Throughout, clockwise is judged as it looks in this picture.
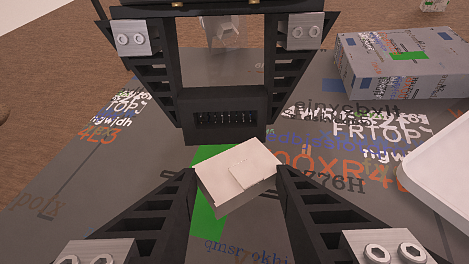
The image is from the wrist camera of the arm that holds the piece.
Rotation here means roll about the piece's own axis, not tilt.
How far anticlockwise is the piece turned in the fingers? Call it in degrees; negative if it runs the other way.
-4
